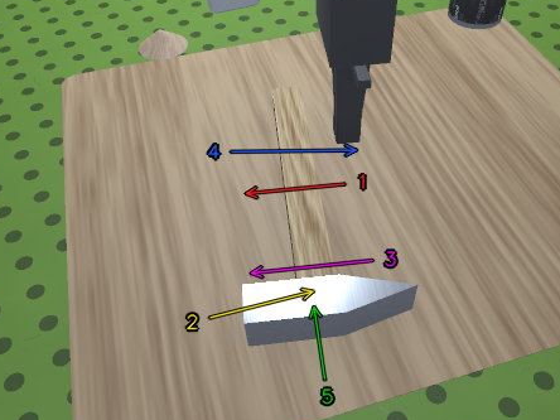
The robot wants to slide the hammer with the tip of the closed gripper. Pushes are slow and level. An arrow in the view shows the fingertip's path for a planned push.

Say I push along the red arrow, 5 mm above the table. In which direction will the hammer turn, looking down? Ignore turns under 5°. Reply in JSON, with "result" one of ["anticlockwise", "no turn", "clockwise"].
{"result": "anticlockwise"}
